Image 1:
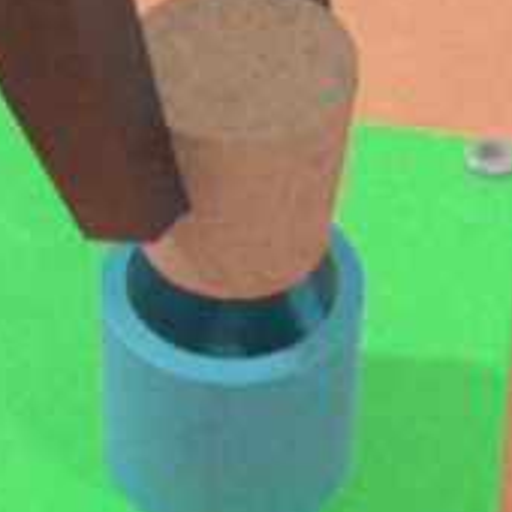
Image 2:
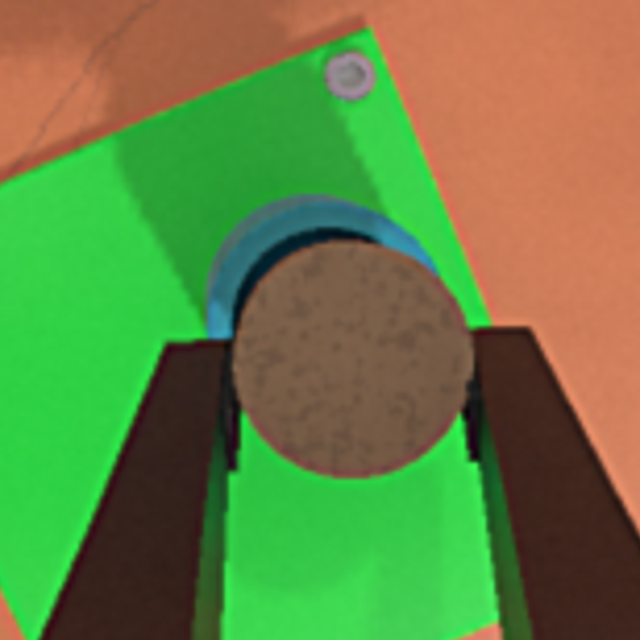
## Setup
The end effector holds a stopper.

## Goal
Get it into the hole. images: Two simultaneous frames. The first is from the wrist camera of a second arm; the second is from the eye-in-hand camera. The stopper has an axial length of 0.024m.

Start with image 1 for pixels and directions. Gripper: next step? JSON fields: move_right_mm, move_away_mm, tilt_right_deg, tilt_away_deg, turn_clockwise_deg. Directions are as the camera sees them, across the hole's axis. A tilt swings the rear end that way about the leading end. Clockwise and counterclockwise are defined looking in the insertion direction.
{"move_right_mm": -0.1, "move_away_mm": -0.1, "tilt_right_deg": 0, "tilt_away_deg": 0, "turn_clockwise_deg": 0}
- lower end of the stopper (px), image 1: (234, 228)
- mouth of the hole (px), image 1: (231, 278)
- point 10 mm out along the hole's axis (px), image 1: (233, 214)
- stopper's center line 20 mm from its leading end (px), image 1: (239, 91)
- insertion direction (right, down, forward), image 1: [-0.03, 0.73, 0.69]
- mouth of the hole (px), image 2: (328, 323)
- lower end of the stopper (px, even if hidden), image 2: (333, 331)
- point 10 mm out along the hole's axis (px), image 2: (336, 334)
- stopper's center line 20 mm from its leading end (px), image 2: (350, 356)
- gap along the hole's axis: 7.8 mm
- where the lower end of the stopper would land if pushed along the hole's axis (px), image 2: (327, 323)
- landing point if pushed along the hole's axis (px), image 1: (232, 277)
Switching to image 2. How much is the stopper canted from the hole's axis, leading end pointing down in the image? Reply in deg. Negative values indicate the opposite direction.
0
